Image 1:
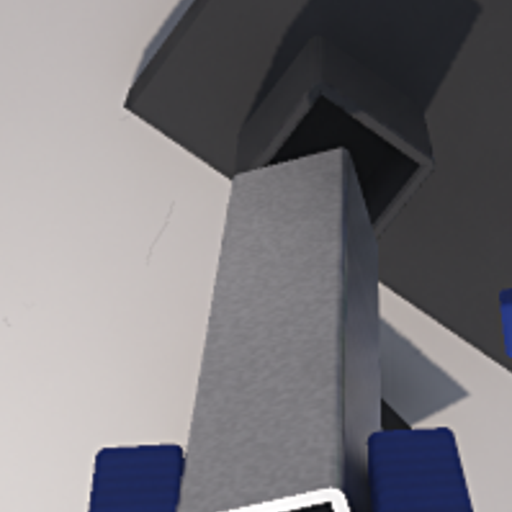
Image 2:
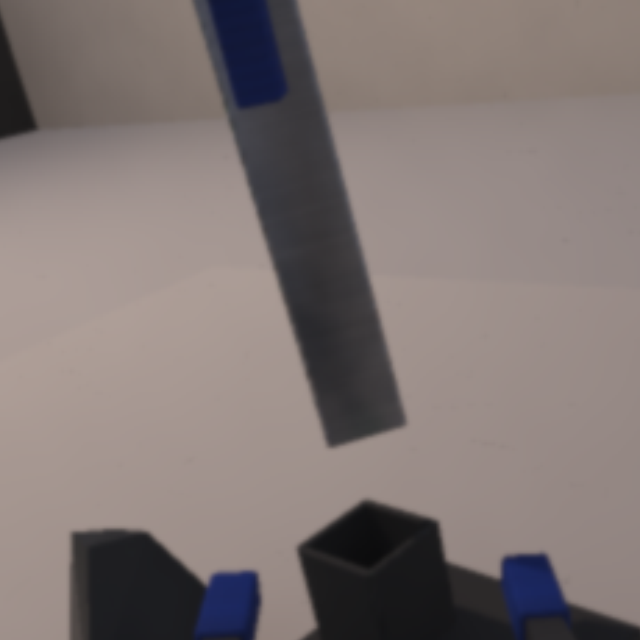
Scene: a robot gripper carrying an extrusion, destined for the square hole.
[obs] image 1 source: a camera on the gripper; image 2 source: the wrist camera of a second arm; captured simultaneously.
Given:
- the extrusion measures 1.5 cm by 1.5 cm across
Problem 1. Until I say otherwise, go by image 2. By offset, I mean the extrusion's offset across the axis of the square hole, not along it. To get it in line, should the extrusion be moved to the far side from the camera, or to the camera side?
To the camera side, 3.3 mm.
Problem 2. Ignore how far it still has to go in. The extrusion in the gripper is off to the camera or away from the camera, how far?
Away from the camera, 3.3 mm.
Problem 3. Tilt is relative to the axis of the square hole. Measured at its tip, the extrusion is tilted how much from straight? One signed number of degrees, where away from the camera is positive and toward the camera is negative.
-3°
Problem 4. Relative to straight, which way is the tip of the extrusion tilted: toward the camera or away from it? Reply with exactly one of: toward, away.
toward
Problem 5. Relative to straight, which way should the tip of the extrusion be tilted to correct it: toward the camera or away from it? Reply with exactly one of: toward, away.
away
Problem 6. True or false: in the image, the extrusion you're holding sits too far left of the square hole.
False
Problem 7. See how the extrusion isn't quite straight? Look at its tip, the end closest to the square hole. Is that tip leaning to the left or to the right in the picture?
Right
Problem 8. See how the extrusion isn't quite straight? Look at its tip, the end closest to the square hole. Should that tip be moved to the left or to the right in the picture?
Left
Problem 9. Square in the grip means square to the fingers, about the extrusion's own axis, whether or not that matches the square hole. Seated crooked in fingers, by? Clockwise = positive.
-14°
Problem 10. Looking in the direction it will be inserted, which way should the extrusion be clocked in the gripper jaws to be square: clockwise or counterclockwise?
Clockwise
